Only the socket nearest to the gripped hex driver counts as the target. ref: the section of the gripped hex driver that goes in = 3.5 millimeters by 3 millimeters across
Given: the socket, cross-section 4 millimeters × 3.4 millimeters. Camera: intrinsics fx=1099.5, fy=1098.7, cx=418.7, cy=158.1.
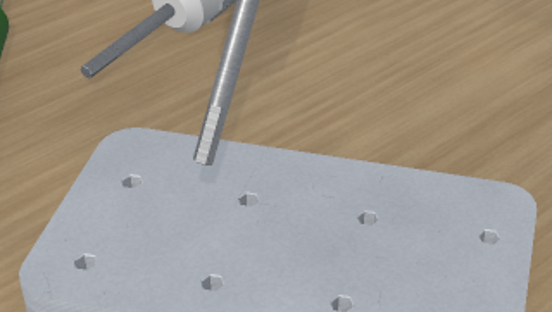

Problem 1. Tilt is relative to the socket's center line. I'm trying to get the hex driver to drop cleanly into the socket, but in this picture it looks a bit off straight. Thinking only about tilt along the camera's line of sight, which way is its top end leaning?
Away from the camera
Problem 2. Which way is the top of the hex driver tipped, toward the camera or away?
away
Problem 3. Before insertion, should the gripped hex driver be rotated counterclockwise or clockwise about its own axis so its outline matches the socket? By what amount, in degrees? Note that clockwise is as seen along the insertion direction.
Can't tell exactly from this view: probably between 11.0 degrees clockwise and 19.0 degrees counterclockwise. I'd look again from closer, or from another side.
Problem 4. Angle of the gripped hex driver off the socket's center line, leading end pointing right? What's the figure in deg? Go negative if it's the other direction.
-19.8
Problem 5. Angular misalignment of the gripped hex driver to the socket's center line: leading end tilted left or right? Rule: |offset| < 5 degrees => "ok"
left
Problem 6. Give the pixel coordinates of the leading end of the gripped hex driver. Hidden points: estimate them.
(202, 162)
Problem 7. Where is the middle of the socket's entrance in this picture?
(212, 282)
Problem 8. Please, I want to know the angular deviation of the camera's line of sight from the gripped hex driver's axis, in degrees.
77.5
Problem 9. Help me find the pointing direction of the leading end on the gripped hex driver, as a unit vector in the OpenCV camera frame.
[-0.30, 0.94, 0.16]
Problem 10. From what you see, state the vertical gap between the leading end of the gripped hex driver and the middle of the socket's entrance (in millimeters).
27.5
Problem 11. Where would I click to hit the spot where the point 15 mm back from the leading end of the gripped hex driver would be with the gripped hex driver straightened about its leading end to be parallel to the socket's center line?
(196, 88)
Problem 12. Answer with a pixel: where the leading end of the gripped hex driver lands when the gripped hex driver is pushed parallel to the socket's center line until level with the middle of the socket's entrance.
(212, 279)
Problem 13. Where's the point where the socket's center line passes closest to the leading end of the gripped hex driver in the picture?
(202, 164)
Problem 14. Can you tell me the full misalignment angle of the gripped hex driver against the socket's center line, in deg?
32.2
